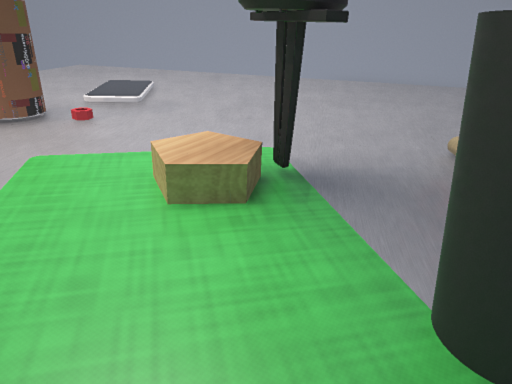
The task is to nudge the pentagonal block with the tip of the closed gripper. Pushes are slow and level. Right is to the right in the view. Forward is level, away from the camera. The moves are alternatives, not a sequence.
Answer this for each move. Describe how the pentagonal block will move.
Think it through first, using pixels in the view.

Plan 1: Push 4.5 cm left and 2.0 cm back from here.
Center of mass: (207, 165)
Path: (280, 164) to (220, 172)
The line of the push goes through the center of mass.
That leaves almost no lever to turn it.
Answer: It slides along with almost no turn.

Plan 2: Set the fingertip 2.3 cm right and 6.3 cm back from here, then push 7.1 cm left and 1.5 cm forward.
Center of mass: (207, 165)
Path: (324, 201) to (210, 188)
Looking along the push, its line passes 2.3 cm left of the center of mass.
Pushing on the left turns it clockwise.
Answer: It slides, and turns clockwise by about 25° (seen from above).
